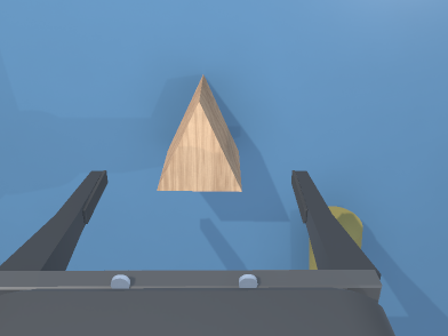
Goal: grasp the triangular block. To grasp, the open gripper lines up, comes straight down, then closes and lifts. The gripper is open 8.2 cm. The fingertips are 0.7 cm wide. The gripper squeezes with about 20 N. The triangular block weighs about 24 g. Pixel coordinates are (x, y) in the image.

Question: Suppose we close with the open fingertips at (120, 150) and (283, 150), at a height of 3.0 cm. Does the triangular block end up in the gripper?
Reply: Yes
